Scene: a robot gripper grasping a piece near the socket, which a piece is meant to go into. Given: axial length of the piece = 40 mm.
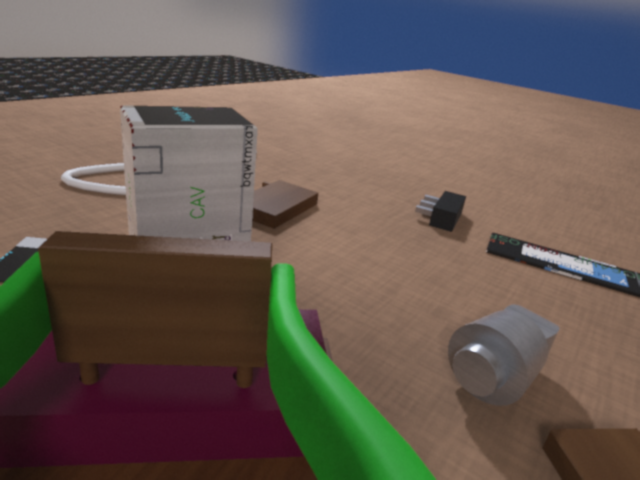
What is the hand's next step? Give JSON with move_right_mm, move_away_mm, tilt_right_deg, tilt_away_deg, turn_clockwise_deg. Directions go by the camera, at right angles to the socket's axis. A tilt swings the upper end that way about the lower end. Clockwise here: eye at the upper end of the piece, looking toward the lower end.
{"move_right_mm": -0.3, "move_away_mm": 3.2, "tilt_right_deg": 1, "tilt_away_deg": -3, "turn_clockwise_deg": -4}
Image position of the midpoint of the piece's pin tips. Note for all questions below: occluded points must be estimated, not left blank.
(169,382)
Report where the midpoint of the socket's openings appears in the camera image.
(167,375)
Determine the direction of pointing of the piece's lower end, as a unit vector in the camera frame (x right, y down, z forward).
[-0.10, 0.90, 0.41]
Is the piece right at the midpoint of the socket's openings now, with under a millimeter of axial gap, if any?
yes
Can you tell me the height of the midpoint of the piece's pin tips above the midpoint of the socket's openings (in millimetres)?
1 mm
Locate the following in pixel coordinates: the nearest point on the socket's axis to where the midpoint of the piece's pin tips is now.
(167,374)
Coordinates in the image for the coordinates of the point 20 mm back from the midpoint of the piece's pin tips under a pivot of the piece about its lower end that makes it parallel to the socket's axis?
(166,320)
